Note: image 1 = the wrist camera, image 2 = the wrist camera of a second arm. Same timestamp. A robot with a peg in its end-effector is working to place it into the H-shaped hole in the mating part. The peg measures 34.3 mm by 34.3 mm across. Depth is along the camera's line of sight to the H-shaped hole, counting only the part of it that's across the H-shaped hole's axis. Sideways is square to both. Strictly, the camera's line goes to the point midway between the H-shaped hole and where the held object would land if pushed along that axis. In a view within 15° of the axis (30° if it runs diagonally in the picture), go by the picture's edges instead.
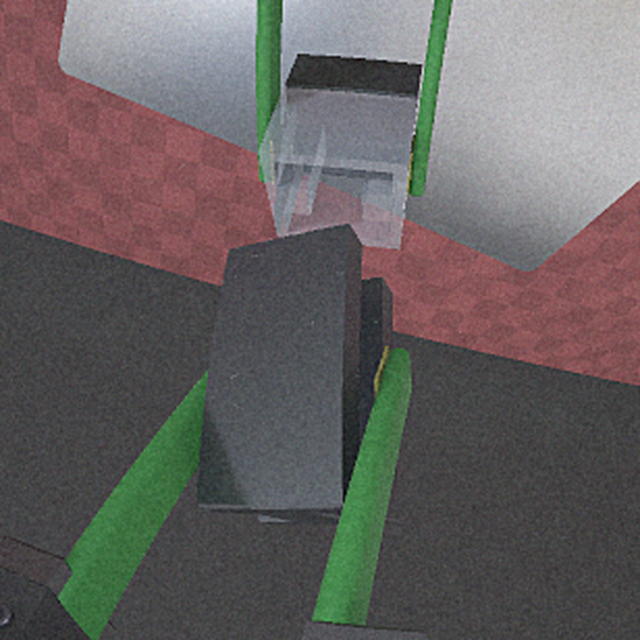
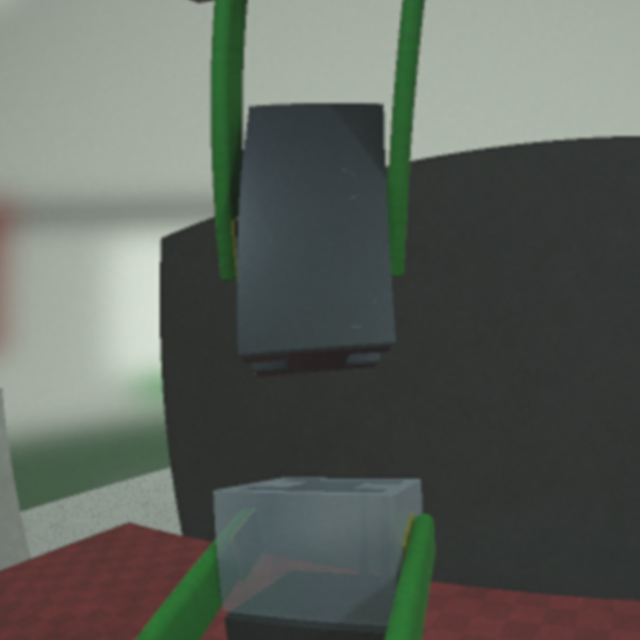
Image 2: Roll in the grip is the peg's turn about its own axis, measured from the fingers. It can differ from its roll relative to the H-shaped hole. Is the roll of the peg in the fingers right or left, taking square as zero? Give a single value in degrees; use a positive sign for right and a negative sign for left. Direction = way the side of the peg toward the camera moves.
9.8
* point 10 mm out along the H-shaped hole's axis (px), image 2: (327, 447)
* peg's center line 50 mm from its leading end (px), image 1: (303, 452)
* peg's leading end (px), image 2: (317, 362)
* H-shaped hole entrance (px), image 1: (335, 204)

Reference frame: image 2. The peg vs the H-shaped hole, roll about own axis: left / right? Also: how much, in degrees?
right, 19.7°

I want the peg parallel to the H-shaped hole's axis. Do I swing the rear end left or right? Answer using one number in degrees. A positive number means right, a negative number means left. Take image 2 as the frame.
5.8
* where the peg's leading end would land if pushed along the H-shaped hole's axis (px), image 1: (332, 183)
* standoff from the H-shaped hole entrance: 30.8 mm
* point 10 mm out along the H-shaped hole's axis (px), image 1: (329, 230)

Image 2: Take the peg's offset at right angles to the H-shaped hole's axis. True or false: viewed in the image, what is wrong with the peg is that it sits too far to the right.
False

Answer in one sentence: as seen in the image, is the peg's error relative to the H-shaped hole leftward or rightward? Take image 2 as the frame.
Its error is leftward.
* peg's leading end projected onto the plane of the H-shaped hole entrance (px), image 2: (316, 488)
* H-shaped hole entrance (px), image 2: (328, 485)
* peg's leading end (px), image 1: (314, 270)

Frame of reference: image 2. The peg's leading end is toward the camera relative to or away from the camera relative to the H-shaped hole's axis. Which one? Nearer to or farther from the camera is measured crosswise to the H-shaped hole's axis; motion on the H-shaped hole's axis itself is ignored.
toward

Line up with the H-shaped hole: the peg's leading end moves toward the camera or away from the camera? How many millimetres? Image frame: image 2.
away, 10.1 mm

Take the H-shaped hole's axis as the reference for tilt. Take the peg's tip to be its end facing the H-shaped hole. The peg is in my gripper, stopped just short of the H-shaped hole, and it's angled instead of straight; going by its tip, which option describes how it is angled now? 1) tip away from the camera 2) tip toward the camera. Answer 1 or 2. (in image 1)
1

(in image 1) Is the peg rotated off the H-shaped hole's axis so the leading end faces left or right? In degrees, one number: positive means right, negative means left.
-4.8
